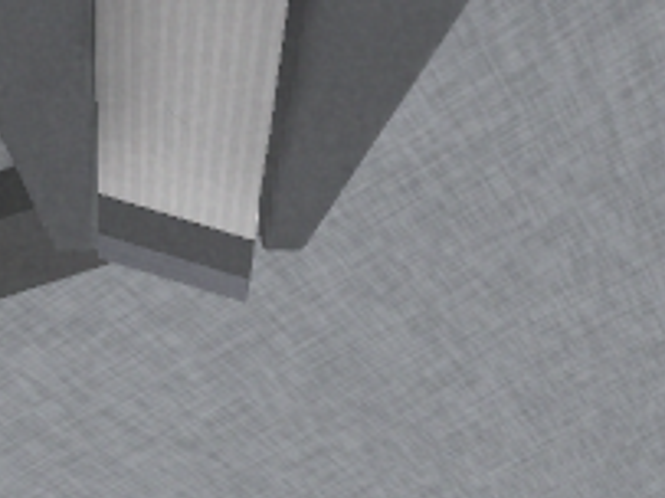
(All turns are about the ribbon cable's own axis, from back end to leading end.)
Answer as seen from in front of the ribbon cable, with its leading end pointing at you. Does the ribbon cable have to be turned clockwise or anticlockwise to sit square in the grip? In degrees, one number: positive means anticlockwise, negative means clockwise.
-19
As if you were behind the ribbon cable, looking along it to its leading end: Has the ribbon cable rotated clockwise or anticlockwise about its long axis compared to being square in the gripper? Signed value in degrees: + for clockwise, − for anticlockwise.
19
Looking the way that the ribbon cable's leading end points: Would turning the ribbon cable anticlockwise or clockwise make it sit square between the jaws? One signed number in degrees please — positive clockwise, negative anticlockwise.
-19
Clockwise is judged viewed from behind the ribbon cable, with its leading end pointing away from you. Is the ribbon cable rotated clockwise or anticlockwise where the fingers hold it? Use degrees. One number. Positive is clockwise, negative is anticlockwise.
19
